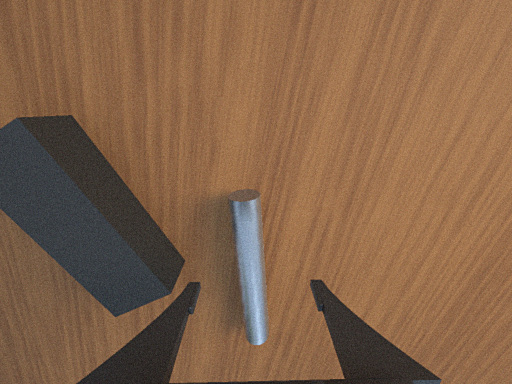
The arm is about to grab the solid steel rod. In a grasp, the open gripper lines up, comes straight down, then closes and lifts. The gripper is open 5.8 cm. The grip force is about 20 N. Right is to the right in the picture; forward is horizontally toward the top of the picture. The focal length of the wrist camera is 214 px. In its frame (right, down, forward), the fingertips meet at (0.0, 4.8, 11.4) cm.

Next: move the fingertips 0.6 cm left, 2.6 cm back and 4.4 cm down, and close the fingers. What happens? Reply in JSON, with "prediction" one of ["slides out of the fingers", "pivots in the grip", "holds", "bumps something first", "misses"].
{"prediction": "holds"}

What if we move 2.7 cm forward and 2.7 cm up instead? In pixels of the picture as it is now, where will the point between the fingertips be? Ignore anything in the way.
(256, 282)

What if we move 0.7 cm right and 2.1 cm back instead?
(267, 311)
